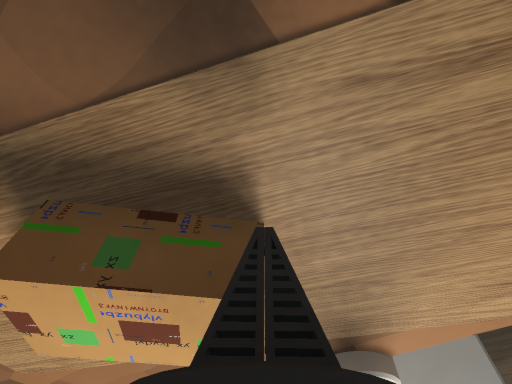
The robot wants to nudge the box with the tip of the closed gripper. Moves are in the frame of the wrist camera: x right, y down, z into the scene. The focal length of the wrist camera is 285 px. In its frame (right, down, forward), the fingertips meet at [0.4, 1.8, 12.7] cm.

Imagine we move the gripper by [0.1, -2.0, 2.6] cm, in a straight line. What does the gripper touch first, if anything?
Nothing
